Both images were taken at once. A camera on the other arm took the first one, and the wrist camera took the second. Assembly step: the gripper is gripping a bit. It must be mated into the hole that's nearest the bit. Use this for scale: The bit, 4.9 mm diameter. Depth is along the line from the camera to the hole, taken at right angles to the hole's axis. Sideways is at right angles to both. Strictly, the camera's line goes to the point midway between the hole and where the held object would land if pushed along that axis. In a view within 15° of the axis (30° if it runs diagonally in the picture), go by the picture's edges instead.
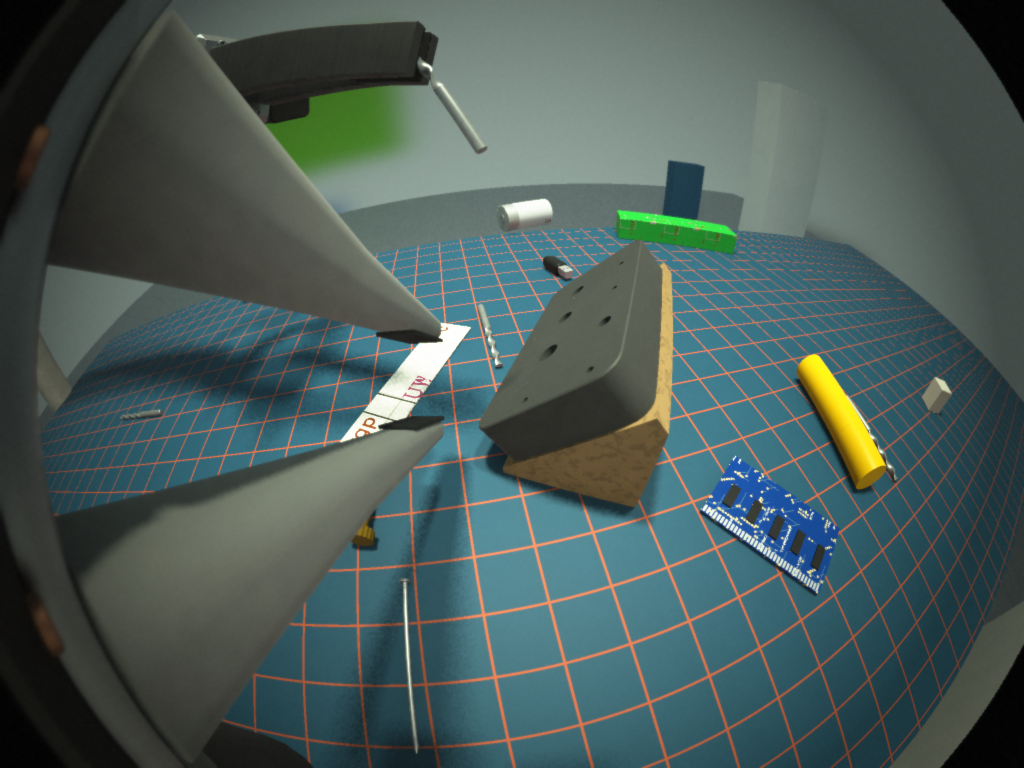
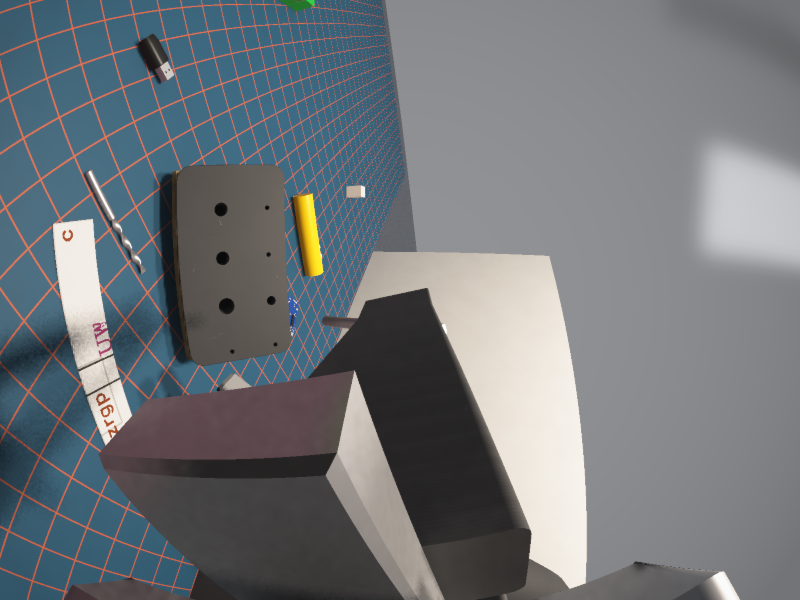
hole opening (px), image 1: [604, 321]
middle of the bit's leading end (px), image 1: [482, 151]
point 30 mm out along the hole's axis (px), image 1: [557, 263]
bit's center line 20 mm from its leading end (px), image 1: [455, 111]
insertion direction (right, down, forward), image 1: [0.67, 0.69, 0.28]
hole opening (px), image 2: [271, 300]
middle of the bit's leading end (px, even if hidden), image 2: [325, 321]
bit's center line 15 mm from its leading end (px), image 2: [342, 322]
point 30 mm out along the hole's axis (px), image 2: [282, 308]
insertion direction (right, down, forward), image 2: [-0.57, -0.16, 0.81]
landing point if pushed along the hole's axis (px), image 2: [281, 296]
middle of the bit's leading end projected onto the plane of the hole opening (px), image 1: [621, 310]

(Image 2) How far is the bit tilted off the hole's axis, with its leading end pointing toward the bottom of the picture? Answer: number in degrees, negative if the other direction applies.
12.0

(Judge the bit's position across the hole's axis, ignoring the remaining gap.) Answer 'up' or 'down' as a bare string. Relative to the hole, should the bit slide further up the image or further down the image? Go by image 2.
down

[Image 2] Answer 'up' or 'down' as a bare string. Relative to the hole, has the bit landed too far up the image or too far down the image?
up

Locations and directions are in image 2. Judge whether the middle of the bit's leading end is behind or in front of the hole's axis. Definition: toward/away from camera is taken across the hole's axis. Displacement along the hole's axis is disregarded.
behind

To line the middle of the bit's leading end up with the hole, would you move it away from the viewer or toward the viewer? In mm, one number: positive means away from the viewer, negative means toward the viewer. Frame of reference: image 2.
-5.0
